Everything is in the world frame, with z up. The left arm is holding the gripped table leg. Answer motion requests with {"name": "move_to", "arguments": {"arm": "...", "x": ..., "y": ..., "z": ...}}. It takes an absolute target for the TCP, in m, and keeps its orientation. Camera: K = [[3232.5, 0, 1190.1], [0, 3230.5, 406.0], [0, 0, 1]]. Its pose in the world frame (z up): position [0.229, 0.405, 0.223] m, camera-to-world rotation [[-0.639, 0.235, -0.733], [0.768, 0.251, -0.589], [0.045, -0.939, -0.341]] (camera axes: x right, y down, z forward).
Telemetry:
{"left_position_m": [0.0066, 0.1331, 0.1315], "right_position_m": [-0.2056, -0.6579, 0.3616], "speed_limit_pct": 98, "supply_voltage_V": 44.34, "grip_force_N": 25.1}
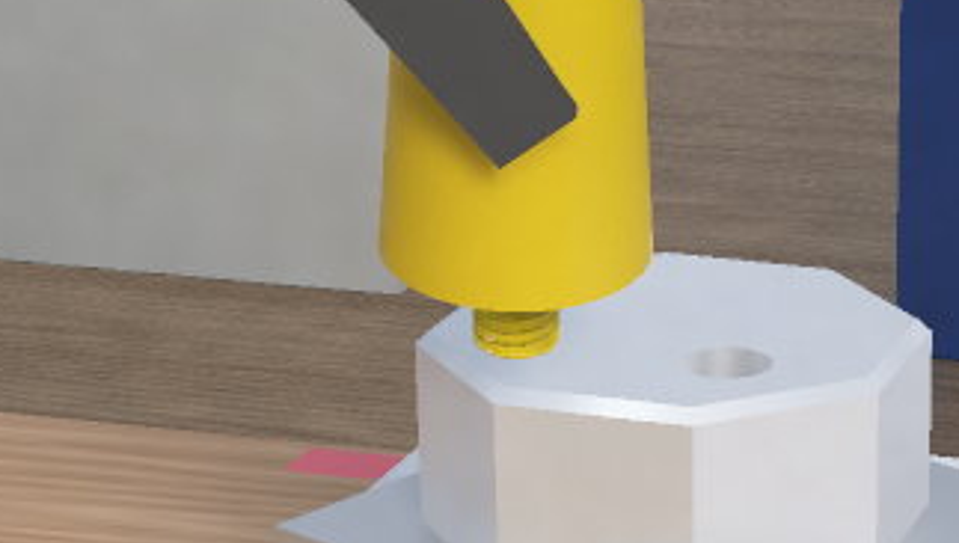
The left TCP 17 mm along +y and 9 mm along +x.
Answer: {"name": "move_to", "arguments": {"arm": "left", "x": 0.0156, "y": 0.1501, "z": 0.1315}}
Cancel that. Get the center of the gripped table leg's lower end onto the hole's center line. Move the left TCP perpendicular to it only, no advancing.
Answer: {"name": "move_to", "arguments": {"arm": "left", "x": -0.0245, "y": 0.1346, "z": 0.1315}}
